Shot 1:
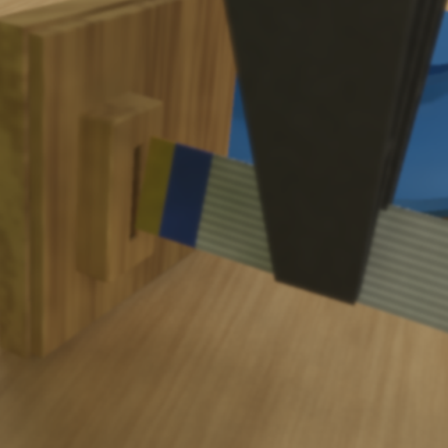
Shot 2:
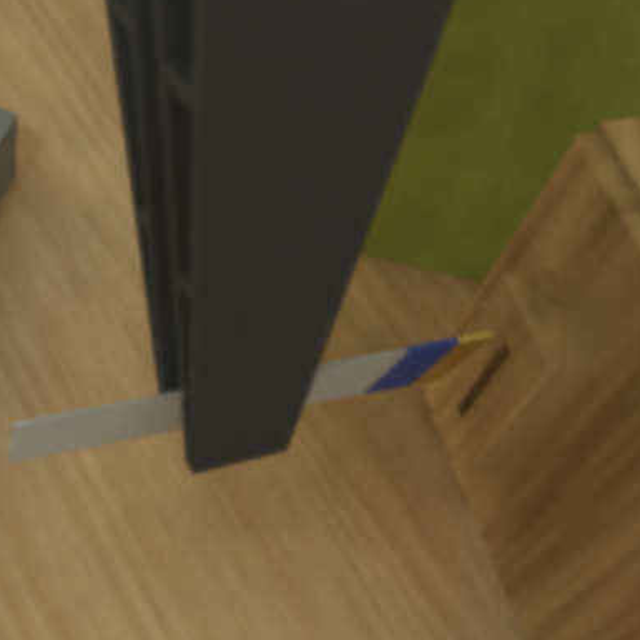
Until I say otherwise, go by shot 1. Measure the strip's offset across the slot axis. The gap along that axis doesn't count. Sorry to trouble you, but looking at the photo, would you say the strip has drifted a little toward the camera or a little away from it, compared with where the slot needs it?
toward
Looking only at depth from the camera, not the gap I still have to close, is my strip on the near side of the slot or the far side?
It's on the near side.
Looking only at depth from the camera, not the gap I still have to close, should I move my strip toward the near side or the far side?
Toward the far side.
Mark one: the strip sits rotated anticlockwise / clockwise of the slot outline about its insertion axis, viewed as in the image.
clockwise
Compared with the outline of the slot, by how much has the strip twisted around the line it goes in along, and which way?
Clockwise, 12°.
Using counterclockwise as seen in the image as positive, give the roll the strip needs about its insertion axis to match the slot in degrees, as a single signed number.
12
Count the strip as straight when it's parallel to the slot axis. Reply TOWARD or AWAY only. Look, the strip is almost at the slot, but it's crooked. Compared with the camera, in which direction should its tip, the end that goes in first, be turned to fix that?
AWAY
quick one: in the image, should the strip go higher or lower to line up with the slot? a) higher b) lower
b
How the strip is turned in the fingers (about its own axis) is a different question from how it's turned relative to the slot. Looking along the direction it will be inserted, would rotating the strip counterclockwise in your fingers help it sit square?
Yes
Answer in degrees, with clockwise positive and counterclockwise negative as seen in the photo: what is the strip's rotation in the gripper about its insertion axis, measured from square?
+29°
